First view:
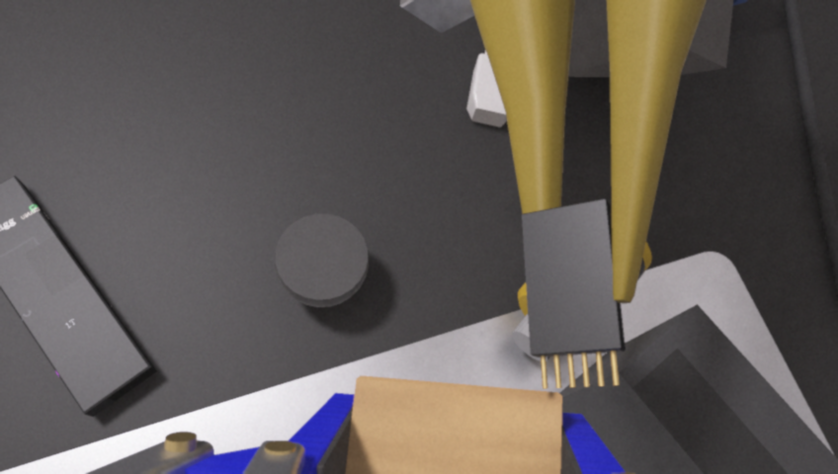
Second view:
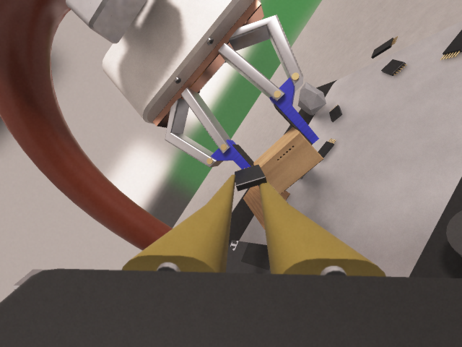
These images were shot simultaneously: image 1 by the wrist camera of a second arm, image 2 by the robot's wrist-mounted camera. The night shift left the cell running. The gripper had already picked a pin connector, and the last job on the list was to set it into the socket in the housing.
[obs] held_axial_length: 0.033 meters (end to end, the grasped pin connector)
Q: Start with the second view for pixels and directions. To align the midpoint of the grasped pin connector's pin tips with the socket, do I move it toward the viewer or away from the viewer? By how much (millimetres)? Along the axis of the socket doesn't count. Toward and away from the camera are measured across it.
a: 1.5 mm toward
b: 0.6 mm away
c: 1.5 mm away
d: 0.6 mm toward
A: a
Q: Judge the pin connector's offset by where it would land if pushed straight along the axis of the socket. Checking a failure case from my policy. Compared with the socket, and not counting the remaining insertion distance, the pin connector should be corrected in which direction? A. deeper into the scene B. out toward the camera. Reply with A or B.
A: B
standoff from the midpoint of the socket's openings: 0.8 mm
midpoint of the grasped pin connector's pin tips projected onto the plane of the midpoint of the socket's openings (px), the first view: (579, 391)
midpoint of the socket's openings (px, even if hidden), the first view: (438, 383)
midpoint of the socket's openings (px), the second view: (285, 153)
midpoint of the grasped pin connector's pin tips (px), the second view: (246, 168)
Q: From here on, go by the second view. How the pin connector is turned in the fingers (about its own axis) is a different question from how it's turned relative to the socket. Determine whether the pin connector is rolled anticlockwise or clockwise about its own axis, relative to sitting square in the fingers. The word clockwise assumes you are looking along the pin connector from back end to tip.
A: anticlockwise
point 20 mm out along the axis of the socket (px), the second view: (291, 162)
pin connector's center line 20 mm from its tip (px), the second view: (249, 176)
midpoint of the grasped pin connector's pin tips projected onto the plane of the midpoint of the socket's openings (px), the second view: (246, 167)
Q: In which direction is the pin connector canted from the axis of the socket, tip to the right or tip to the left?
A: left
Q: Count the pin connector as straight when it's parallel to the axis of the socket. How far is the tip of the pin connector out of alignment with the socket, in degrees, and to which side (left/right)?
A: 5 degrees, left
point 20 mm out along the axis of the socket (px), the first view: (446, 283)
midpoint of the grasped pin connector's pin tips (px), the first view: (579, 387)
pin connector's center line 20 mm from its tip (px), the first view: (570, 276)
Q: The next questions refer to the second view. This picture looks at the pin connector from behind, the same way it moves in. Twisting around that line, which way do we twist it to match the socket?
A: Counterclockwise.
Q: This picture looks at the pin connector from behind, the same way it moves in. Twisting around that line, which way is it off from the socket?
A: Clockwise.
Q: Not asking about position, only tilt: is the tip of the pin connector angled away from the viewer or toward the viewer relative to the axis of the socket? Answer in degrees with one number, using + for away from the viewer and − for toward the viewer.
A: 2
